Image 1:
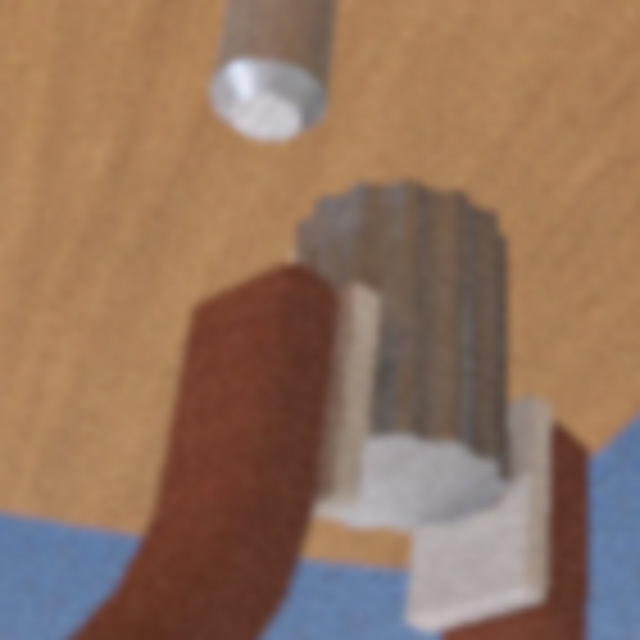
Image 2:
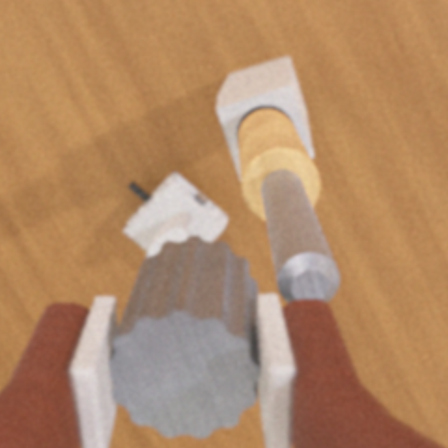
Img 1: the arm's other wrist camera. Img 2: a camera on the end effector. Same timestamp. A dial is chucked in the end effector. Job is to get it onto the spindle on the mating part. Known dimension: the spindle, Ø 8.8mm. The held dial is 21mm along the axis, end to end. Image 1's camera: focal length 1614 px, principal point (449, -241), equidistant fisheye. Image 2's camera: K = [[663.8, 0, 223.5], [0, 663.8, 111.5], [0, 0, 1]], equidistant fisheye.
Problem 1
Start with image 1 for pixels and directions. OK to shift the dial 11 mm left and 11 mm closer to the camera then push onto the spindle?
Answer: Yes. It's already straight, so go ahead.
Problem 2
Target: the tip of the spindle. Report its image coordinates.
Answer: (265, 117)
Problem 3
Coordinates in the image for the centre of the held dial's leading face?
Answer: (401, 240)
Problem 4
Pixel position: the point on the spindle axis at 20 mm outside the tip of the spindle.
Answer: (232, 349)
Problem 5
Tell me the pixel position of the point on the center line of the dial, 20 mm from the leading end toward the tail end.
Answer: (392, 469)
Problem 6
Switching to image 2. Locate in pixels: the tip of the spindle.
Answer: (310, 286)
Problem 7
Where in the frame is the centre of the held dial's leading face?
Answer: (196, 292)
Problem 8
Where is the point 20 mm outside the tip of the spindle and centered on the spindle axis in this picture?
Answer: (331, 362)
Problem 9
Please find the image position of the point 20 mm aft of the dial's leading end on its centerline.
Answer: (183, 372)
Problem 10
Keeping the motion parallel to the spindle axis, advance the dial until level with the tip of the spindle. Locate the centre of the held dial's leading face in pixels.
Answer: (196, 285)
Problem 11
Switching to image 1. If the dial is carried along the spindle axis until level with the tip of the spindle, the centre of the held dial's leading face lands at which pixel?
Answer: (402, 217)
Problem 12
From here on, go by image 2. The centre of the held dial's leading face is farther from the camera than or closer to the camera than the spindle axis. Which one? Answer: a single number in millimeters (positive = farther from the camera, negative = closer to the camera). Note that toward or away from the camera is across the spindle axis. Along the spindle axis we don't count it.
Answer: -2
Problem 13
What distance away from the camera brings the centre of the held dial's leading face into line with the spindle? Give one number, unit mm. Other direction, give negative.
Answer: 2
